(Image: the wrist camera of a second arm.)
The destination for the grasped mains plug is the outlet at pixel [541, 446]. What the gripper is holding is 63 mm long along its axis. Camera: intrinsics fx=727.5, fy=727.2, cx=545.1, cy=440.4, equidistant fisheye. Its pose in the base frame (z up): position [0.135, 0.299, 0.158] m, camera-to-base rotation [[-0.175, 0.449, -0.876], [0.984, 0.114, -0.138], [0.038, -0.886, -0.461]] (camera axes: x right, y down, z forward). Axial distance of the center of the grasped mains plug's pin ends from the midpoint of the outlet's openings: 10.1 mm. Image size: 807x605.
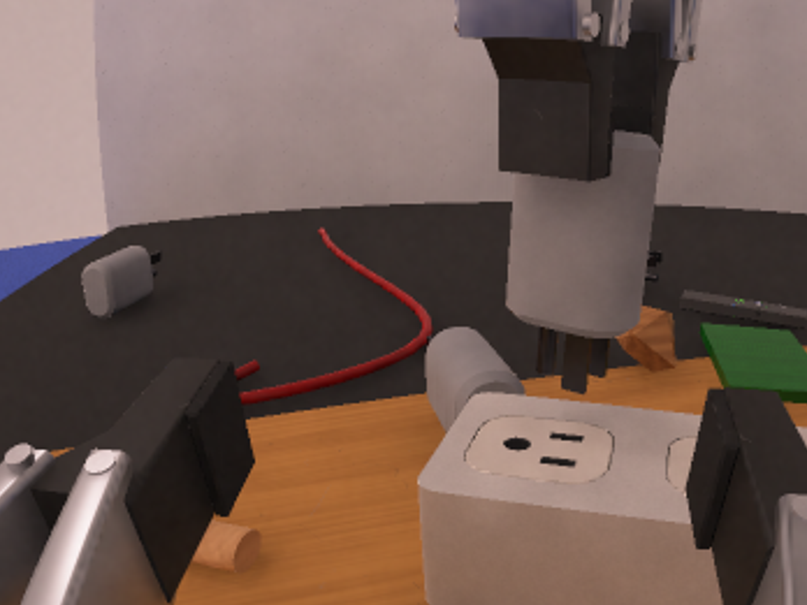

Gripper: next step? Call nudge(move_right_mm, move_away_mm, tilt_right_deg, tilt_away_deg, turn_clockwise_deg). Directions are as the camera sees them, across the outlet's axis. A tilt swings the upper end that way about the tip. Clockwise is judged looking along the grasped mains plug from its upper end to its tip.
nudge(-5.2, -18.9, -2, 0, -17)
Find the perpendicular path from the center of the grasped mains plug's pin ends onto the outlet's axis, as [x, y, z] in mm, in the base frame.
[19.5, -2.4, 0.0]
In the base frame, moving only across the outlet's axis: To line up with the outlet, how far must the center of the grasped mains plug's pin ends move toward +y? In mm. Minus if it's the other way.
-2.4
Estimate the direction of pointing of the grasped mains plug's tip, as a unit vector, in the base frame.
[0.00, -0.04, -1.00]
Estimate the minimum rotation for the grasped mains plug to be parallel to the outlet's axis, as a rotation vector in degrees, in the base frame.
[2, 0, 0]
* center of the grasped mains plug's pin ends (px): (565, 378)
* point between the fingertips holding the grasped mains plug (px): (586, 166)
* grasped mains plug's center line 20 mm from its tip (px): (572, 303)
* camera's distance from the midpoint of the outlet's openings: 17.4 cm
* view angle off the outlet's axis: 62°
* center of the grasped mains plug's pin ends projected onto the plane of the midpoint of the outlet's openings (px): (563, 413)
